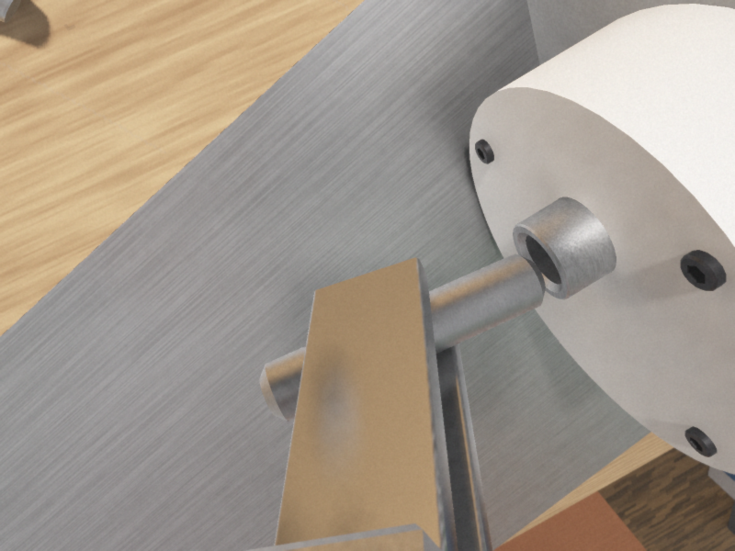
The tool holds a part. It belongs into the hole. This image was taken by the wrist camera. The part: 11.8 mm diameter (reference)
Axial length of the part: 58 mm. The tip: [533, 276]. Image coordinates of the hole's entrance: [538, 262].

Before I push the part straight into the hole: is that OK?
No. Swing the part's tail end 7 deg toward the bottom of the picture and 7 deg further from the camera, pivoting on its tip. Move the part 0.20 cm toward the top of the picture and 0.45 cm further from the camera. Then guide it straight in.
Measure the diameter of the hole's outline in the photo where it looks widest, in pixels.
58
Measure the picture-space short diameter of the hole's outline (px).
19
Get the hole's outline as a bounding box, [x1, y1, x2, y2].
[520, 238, 557, 287]
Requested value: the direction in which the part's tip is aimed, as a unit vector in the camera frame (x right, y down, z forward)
[0.91, -0.39, 0.11]
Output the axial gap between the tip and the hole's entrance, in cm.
0.40
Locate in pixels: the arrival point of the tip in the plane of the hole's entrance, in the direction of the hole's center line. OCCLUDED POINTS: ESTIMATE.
[550, 266]
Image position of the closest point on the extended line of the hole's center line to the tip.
[522, 272]
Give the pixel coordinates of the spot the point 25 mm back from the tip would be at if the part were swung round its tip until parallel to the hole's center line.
[429, 340]
